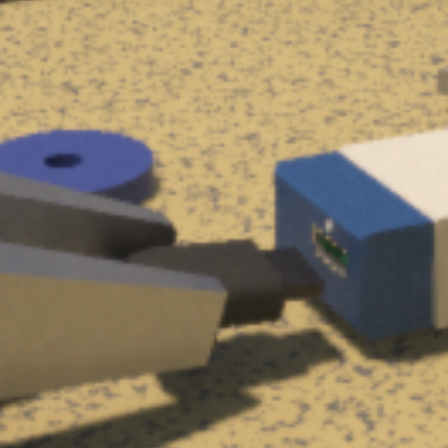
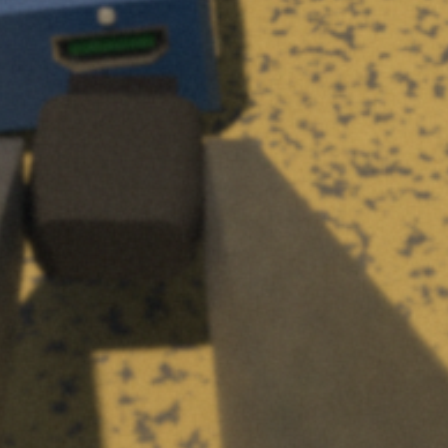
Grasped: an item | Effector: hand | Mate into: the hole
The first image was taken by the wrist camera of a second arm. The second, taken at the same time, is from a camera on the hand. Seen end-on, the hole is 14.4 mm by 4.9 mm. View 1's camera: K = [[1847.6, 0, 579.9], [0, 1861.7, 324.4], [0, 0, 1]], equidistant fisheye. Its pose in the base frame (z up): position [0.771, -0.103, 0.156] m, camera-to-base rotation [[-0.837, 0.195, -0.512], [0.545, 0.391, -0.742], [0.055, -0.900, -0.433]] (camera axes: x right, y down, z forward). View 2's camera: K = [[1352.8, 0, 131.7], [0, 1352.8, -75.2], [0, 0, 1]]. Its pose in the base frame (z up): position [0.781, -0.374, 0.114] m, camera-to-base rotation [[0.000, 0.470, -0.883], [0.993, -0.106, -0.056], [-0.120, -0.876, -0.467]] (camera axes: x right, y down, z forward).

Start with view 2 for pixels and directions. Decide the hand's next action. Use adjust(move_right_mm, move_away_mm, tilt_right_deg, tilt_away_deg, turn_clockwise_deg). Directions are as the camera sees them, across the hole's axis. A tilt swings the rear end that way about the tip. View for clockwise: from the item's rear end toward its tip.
adjust(-1.7, -2.8, 2, 5, -7)
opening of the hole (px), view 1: (330, 252)
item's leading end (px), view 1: (309, 274)
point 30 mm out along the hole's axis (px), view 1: (182, 282)
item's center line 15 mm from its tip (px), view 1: (235, 282)
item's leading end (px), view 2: (123, 89)
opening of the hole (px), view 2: (111, 49)
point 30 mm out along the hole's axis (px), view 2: (108, 196)
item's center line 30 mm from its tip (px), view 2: (112, 227)
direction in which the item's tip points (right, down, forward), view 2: [0.04, -0.39, 0.92]
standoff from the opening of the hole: 5 mm
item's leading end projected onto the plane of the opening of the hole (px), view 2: (124, 67)
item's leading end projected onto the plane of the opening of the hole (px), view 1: (333, 270)
